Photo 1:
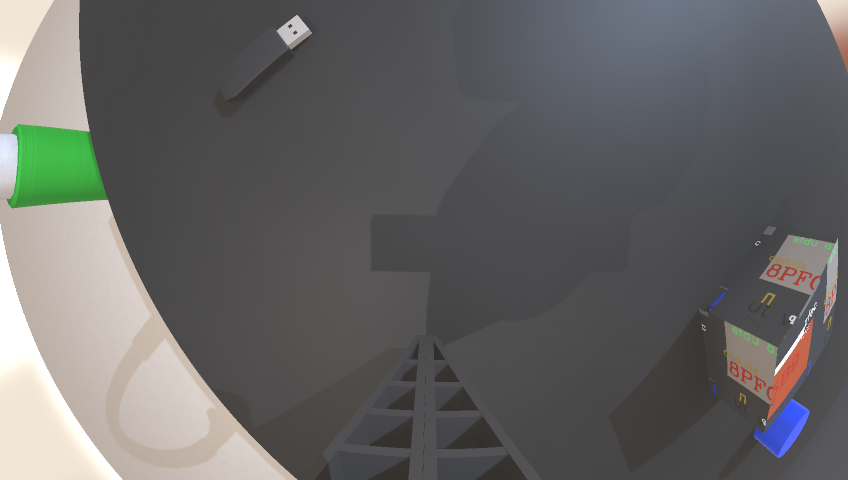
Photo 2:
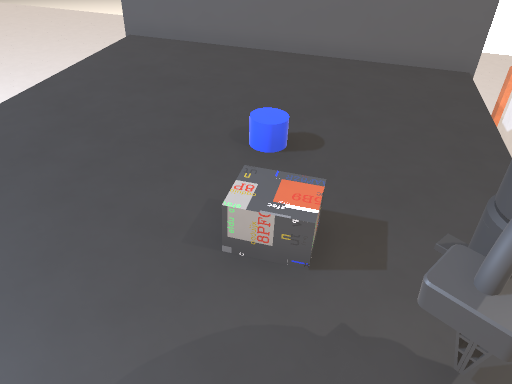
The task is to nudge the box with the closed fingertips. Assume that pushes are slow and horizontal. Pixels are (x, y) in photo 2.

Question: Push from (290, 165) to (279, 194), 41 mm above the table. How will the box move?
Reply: It slides along with almost no turn.
